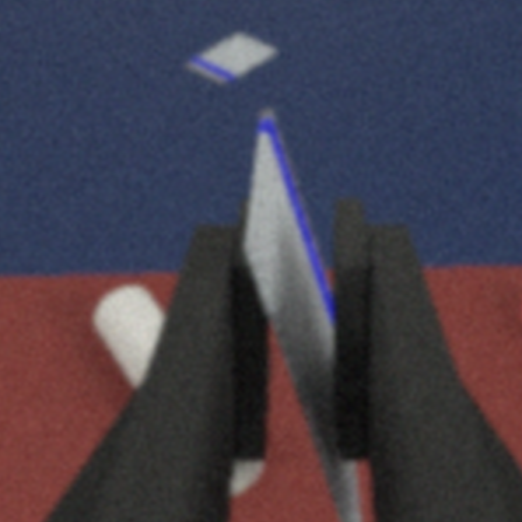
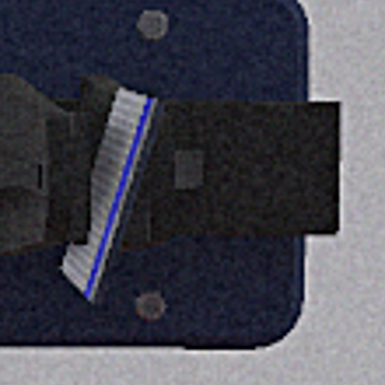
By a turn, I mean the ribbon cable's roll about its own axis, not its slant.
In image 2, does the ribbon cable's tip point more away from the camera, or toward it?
toward
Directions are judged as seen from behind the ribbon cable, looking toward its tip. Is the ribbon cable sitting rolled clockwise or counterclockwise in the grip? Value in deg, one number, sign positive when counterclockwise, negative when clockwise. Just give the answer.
18
